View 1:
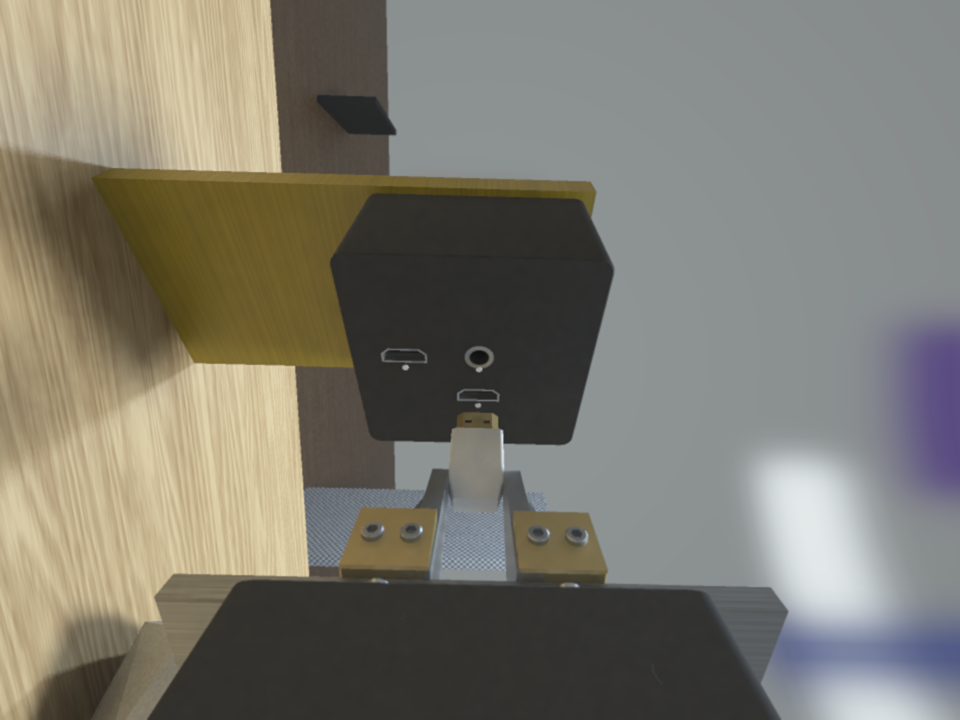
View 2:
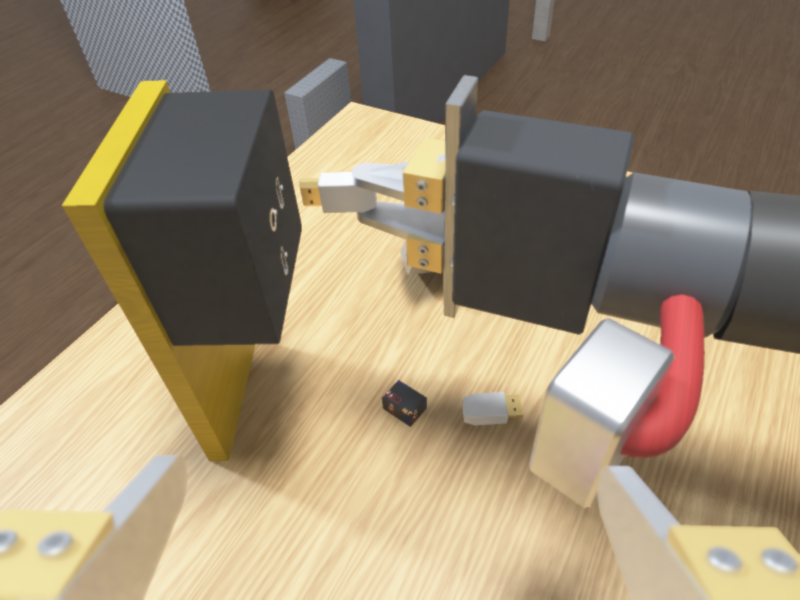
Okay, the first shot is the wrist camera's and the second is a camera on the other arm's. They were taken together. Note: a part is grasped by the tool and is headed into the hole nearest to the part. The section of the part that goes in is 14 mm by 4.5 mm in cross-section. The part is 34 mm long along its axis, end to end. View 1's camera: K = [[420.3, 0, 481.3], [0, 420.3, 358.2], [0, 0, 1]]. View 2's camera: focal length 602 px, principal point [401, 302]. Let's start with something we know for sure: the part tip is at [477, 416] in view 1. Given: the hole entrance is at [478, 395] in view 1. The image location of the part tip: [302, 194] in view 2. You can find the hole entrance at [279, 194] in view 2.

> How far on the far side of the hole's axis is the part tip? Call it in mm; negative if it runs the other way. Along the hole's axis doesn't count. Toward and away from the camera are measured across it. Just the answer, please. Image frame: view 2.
0.0
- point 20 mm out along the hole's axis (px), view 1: [477, 438]
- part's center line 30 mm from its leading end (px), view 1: [475, 493]
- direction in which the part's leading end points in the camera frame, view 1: [0.01, -0.65, 0.76]
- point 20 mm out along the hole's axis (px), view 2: [322, 193]
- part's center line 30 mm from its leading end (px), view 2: [367, 192]
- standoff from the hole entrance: 10.4 mm
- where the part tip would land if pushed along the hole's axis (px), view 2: [279, 194]
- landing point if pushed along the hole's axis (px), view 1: [478, 395]

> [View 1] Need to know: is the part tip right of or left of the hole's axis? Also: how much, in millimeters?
0.0 mm

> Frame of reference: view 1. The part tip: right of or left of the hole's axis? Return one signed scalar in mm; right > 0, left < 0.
0.0
